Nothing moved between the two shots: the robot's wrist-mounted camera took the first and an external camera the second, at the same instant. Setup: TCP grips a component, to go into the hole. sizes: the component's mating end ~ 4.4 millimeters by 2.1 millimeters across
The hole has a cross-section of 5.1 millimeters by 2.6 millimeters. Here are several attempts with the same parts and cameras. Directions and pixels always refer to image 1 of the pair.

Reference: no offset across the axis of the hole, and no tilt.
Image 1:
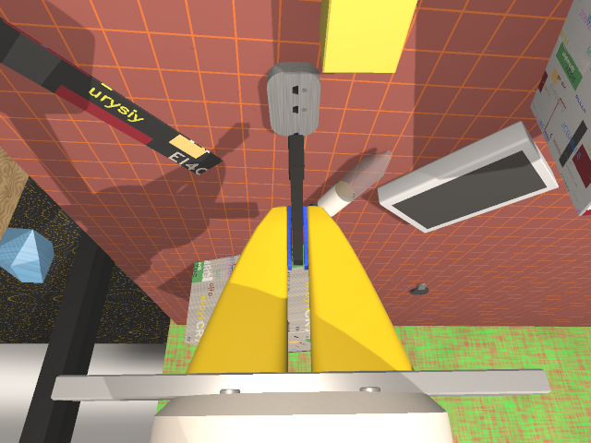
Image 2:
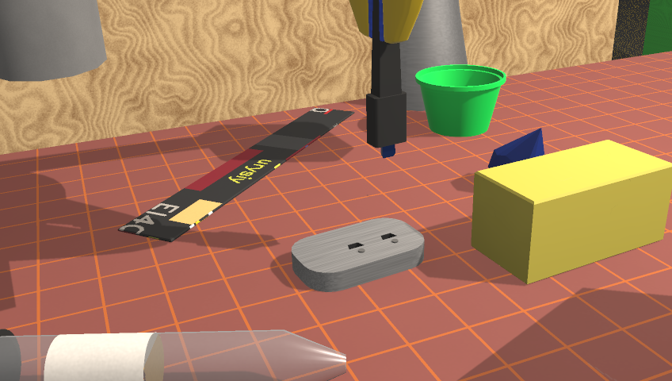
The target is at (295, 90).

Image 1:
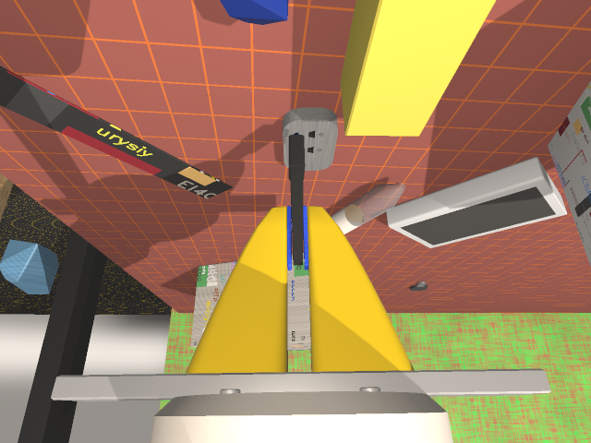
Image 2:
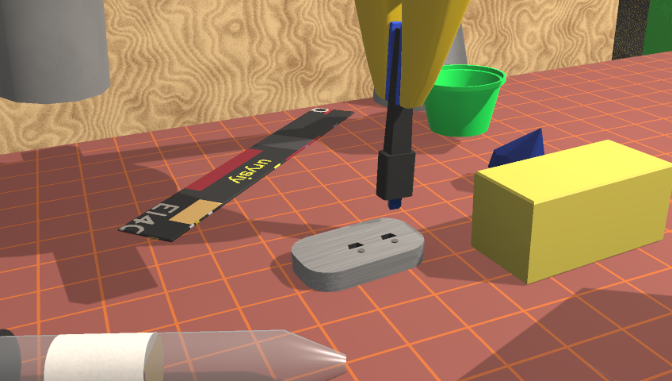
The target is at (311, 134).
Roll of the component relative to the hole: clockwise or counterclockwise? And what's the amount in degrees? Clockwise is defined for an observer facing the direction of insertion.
1.2° clockwise

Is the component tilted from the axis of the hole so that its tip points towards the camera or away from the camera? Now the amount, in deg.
4.8° away

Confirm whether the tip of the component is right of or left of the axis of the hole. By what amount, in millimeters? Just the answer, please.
6.6 mm left

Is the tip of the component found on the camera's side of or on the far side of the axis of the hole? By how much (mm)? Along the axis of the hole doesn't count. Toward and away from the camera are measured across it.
6.6 mm to the camera's side

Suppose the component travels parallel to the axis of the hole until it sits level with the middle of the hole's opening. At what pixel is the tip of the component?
(295, 125)

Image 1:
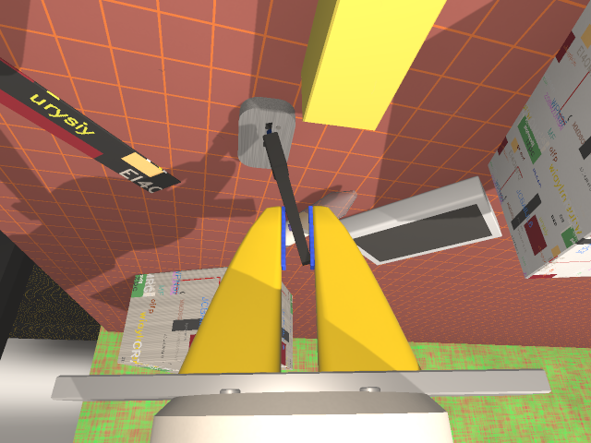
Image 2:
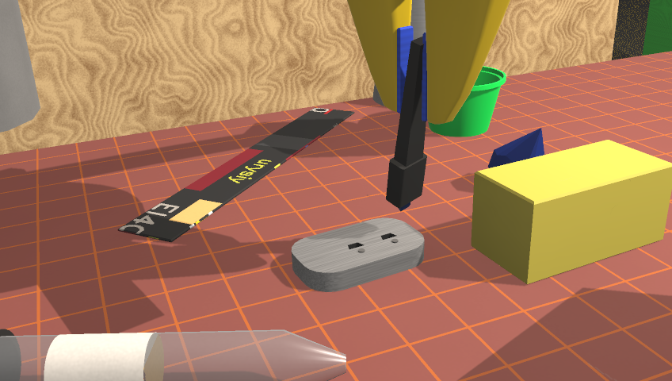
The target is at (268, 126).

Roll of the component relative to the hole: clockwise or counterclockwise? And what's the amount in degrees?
14.0° counterclockwise

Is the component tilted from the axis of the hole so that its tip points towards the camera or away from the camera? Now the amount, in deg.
4.8° towards

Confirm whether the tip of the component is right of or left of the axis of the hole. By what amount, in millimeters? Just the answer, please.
0.2 mm right

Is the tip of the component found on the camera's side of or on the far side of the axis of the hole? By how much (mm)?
5.5 mm to the camera's side

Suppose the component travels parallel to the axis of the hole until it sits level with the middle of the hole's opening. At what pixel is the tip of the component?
(269, 117)
